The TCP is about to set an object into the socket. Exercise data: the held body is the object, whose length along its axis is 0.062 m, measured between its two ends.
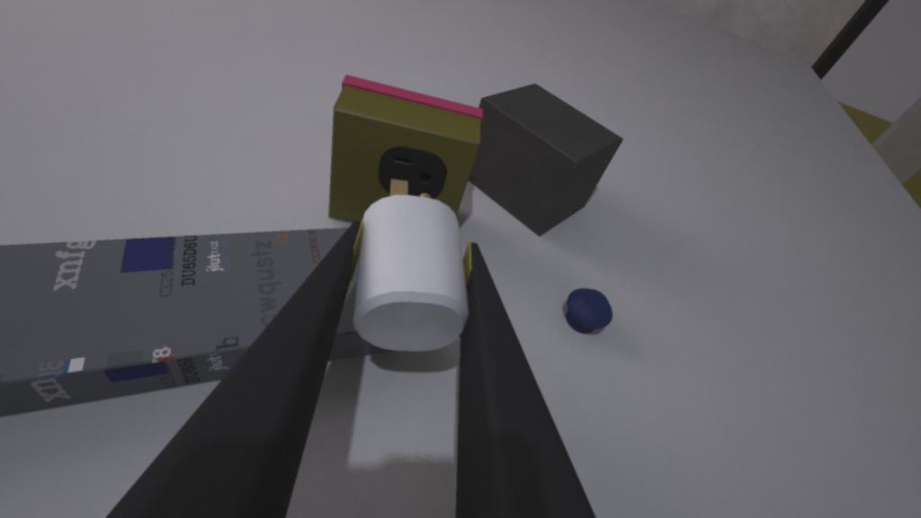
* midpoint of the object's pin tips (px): (410,195)
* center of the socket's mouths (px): (412,175)
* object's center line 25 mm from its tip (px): (410,240)
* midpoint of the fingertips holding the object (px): (414,244)
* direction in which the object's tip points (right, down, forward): [-0.09, -0.74, 0.67]
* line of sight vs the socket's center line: 35.6 deg
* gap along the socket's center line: 24.7 mm
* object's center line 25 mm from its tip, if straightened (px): (402,238)
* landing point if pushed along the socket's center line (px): (416,160)

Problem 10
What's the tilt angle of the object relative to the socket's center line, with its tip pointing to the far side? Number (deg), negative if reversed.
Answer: -0.6

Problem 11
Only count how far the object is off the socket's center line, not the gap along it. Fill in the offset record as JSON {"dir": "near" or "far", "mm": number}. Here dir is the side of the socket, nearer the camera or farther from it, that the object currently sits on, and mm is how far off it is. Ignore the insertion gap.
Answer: {"dir": "near", "mm": 8.0}

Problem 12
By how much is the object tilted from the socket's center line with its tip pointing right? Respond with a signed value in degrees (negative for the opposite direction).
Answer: -6.8

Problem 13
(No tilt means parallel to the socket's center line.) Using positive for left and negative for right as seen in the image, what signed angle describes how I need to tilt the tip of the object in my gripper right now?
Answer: -6.8°
